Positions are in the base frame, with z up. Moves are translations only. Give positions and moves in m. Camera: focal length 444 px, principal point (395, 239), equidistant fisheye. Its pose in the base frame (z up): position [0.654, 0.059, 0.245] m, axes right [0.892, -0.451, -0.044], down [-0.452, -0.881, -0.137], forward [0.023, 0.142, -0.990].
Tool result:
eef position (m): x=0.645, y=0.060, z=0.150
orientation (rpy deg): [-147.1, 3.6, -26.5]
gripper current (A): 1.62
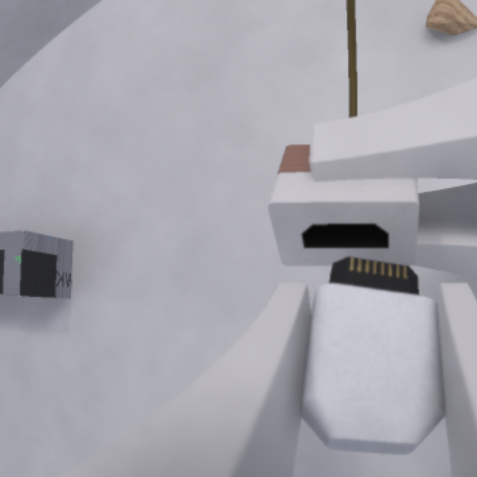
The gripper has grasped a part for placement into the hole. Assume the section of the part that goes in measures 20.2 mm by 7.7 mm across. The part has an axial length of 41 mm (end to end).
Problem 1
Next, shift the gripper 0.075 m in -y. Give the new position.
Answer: x=0.645, y=-0.015, z=0.150
